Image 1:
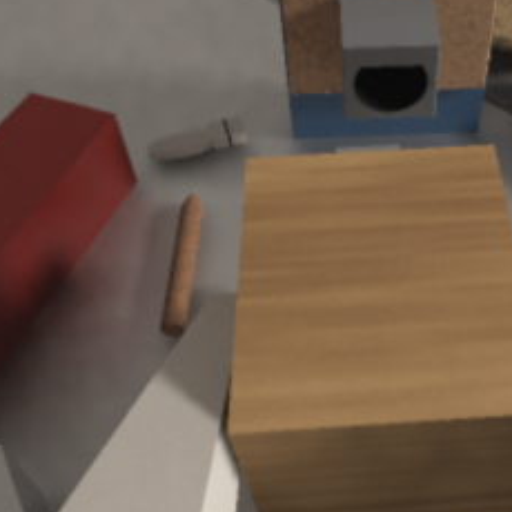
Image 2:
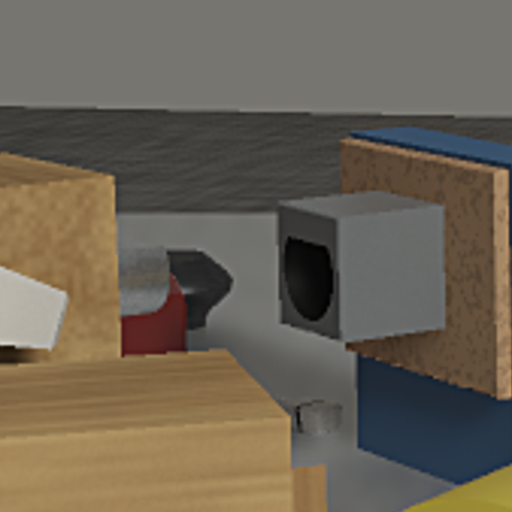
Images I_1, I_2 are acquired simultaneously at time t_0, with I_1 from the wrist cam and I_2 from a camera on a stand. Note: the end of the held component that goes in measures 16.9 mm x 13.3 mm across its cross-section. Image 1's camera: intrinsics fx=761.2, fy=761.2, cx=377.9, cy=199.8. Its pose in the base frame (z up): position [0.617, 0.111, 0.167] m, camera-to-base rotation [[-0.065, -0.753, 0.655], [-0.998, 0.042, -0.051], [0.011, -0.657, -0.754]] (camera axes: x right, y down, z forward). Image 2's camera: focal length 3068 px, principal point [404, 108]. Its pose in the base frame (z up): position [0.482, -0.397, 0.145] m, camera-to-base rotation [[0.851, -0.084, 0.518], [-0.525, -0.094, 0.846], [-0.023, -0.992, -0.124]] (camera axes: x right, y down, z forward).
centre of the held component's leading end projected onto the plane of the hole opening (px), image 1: [361, 75]
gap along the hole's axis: 29.3 mm
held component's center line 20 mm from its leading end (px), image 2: [51, 279]
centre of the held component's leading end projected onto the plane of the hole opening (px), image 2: [288, 249]
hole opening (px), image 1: [390, 84]
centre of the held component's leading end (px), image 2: [150, 266]
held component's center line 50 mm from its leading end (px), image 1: [383, 364]
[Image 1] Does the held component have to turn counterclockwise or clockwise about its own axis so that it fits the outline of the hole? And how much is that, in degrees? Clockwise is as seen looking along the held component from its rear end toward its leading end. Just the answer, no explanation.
clockwise, 1°
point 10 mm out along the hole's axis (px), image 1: [394, 111]
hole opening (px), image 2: [308, 271]
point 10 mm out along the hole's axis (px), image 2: [261, 277]
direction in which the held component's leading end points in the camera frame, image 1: [-0.07, -0.75, 0.66]
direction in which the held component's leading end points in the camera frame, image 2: [0.85, -0.08, 0.52]
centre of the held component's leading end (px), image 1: [367, 161]
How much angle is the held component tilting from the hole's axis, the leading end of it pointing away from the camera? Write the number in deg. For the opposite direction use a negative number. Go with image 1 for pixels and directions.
0
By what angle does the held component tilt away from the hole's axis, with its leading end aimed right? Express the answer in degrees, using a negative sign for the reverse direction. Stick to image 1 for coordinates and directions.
0
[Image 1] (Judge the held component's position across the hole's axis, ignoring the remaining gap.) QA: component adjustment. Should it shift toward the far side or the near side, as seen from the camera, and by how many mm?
Far side, 3.8 mm
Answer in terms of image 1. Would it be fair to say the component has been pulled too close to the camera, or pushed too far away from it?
pulled
